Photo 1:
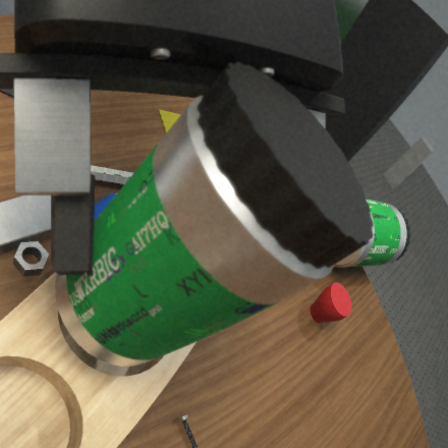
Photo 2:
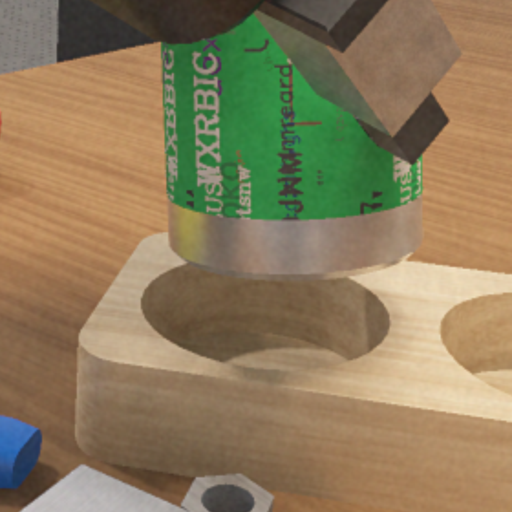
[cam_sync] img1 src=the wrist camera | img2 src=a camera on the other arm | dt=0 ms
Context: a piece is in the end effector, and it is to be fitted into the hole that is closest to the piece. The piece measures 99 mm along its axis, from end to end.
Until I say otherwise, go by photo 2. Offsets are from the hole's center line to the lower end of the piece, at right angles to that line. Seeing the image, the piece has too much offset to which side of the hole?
The right
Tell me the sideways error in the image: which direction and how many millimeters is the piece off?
Right, 5.5 mm
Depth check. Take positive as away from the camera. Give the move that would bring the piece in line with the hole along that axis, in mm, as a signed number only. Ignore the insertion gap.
+6.0
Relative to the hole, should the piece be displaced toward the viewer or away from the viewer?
Away from the viewer
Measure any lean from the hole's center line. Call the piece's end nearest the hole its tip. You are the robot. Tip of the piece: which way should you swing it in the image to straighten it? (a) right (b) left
b
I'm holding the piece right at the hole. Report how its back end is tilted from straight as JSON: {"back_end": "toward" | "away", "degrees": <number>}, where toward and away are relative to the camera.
{"back_end": "away", "degrees": 7}
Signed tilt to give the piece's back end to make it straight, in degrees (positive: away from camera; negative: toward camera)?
-7°
